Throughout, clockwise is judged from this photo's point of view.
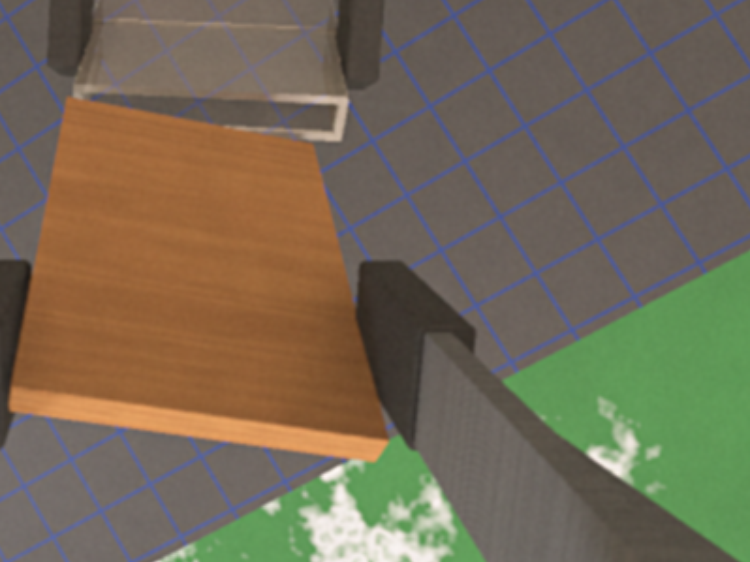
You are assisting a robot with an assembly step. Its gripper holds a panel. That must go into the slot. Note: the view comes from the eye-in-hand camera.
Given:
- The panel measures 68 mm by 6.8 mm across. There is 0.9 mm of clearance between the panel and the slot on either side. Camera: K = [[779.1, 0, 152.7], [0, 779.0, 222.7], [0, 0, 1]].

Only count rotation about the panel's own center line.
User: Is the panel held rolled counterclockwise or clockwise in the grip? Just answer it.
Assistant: Clockwise

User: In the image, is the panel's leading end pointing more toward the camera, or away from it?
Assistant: Away

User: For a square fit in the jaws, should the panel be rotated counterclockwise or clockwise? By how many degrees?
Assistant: 12° counterclockwise
